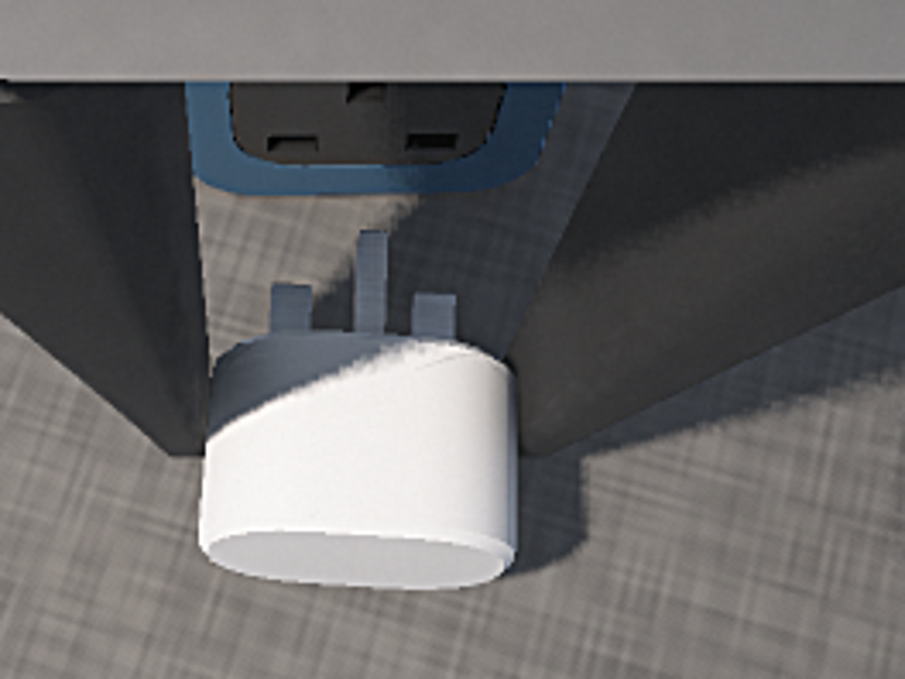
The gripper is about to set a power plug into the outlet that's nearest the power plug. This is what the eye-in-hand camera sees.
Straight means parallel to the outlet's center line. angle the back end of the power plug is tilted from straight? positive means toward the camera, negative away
+4°

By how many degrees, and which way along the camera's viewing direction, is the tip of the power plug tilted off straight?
4° away from the camera

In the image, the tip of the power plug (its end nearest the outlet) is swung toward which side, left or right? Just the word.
right

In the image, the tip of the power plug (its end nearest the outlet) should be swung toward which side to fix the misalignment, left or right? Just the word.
left

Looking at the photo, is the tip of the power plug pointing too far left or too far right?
It's pointing too far right.

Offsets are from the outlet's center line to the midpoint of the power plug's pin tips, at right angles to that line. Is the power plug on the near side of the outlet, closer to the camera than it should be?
No

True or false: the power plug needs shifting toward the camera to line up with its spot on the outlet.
True

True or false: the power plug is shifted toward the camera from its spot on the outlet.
False
